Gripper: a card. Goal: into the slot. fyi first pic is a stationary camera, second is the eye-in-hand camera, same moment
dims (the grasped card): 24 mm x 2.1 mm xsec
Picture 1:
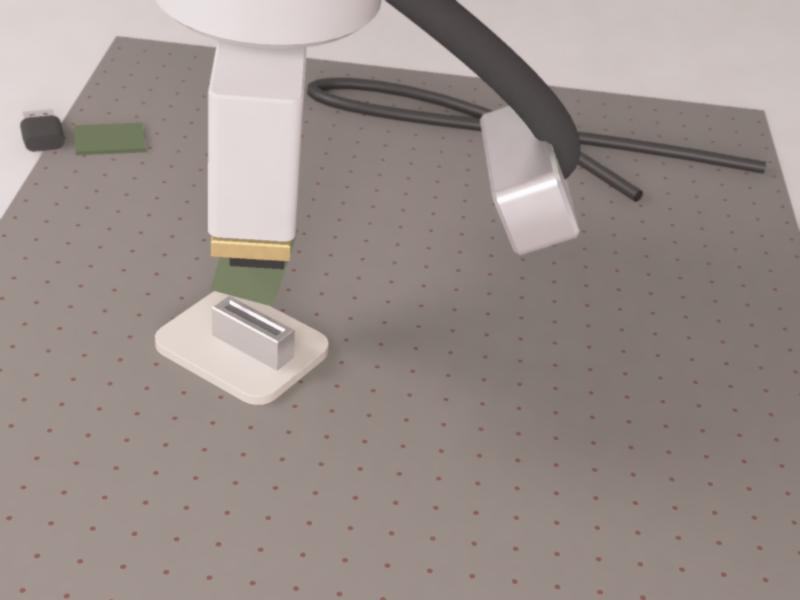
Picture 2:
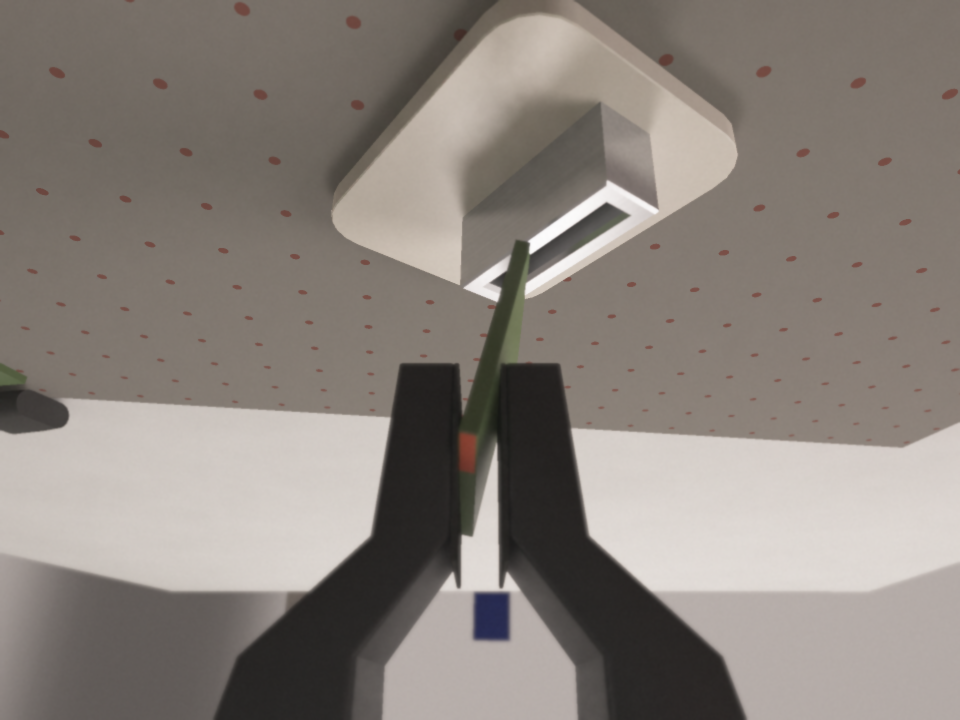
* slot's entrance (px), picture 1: (252, 318)
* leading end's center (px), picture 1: (241, 297)
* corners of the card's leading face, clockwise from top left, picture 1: (210, 287), (273, 304), (273, 307), (209, 290)
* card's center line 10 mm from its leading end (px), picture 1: (249, 274)
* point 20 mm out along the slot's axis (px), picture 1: (253, 274)
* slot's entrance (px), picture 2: (550, 254)
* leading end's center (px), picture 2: (517, 303)
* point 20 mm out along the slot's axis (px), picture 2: (554, 380)
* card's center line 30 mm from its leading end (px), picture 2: (470, 476)
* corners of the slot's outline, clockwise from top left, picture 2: (488, 286), (606, 205), (624, 216), (505, 293)
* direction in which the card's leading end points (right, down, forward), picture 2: [0.22, -0.74, 0.64]
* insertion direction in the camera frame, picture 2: [0.02, -0.90, 0.43]
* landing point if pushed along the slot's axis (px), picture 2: (516, 270)
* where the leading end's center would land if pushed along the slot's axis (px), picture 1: (241, 309)
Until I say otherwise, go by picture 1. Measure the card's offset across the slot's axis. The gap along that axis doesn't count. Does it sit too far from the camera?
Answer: Yes.
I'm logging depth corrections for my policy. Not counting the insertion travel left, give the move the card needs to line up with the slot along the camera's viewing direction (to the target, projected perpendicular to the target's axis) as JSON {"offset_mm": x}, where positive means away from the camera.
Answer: {"offset_mm": -5}
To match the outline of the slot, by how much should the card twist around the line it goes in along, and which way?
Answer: Clockwise, 37°.
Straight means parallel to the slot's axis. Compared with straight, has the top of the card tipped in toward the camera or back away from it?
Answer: It has tipped 11 degrees back away from the camera.
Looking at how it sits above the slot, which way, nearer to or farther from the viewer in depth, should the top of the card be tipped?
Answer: Toward the viewer
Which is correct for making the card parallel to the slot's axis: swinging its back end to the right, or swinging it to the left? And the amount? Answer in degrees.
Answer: left, 16°
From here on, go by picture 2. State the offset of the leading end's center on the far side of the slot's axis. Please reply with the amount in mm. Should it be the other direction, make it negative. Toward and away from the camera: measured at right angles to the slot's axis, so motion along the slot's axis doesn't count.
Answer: 4
